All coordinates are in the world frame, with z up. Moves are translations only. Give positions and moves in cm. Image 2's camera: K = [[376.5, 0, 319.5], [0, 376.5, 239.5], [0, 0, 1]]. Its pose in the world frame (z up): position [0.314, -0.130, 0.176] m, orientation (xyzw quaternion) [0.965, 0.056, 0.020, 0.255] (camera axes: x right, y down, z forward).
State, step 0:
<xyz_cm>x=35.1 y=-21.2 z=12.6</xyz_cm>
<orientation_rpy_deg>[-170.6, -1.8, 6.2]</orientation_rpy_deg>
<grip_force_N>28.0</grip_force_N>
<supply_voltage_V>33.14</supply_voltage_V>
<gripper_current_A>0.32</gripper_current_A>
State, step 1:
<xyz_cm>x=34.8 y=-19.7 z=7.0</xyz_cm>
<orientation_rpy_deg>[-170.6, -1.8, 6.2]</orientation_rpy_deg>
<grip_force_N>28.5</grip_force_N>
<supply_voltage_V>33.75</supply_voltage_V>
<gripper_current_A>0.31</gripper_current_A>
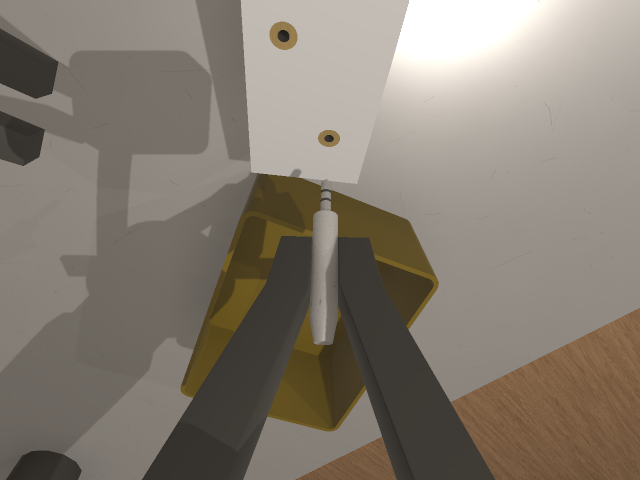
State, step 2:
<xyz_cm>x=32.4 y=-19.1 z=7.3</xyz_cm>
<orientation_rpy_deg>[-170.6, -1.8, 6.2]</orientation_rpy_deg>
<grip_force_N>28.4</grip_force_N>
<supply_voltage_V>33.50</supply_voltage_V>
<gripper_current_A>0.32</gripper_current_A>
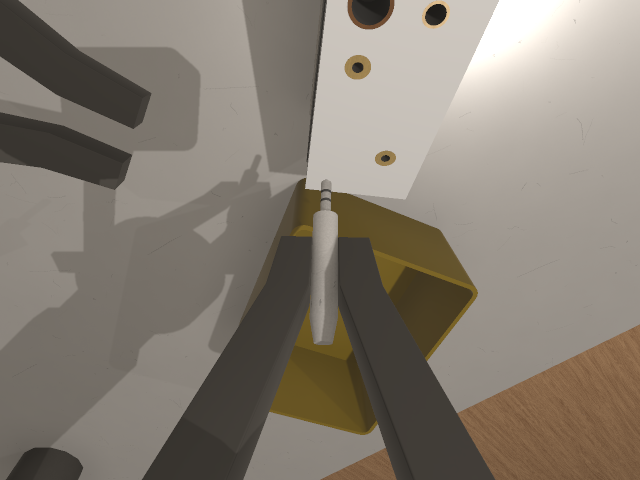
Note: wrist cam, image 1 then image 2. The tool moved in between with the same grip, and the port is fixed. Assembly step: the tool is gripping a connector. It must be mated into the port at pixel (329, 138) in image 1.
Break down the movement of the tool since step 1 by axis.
x=-2.4 y=0.6 z=0.3
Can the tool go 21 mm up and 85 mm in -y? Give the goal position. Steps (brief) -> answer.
Now at x=32.4 y=-19.1 z=7.3
Move by x=0.0 y=-8.5 z=2.1
x: 32.4 + 0.0 = 32.4
y: -19.1 - 8.5 = -27.6
z: 7.3 + 2.1 = 9.4
So: x=32.4 y=-27.6 z=9.4
